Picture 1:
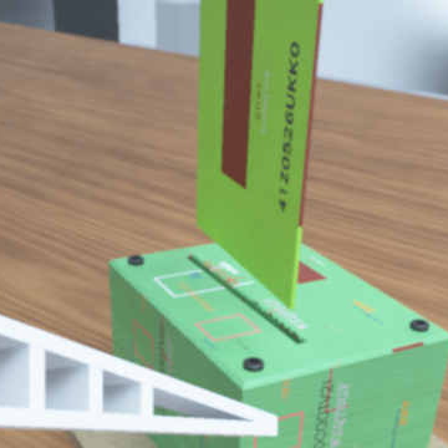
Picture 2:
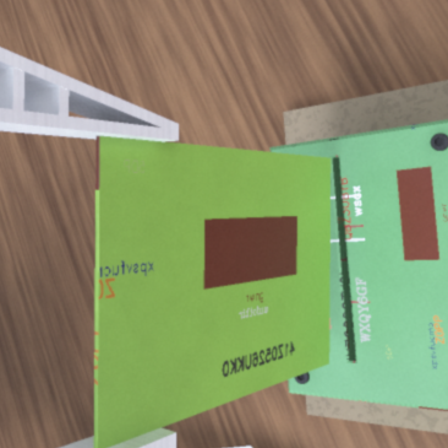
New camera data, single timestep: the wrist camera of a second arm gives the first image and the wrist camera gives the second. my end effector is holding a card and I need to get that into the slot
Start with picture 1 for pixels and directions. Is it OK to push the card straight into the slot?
No. Twist the card 5° counterclockwise, as seen from its rear end. Then slide it straight in.
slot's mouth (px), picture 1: [239, 293]
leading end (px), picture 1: [239, 263]
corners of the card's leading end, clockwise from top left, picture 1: [198, 227], [201, 227], [291, 307], [287, 308]
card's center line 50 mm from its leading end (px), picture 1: [252, 20]
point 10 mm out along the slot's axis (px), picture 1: [241, 253]
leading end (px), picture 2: [328, 260]
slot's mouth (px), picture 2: [343, 258]
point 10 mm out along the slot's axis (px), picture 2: [325, 260]
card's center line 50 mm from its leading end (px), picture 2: [218, 276]
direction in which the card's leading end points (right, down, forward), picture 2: [0.68, 0.01, 0.73]
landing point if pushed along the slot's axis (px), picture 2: [342, 258]
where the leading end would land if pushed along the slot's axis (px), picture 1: [238, 294]
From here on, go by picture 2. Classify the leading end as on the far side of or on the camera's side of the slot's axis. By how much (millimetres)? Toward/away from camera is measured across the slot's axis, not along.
far side, 0.3 mm
